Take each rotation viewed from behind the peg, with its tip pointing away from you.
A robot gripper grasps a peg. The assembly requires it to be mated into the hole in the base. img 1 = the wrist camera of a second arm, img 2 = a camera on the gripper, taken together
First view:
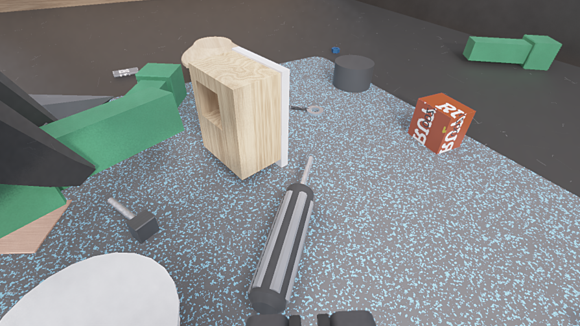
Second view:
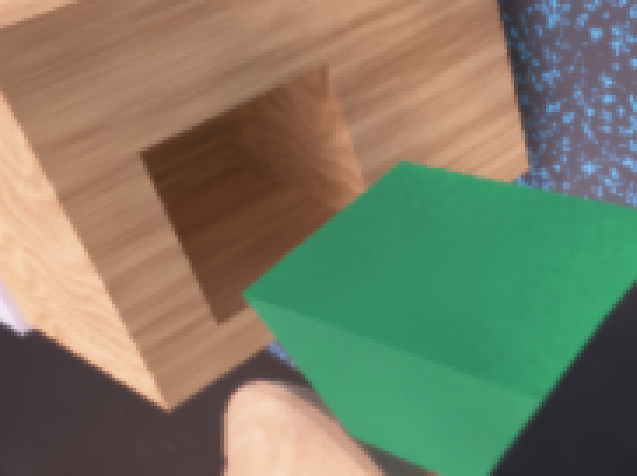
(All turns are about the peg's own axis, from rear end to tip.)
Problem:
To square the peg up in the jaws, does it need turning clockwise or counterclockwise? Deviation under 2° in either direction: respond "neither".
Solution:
clockwise

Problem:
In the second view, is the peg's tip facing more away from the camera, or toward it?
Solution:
away
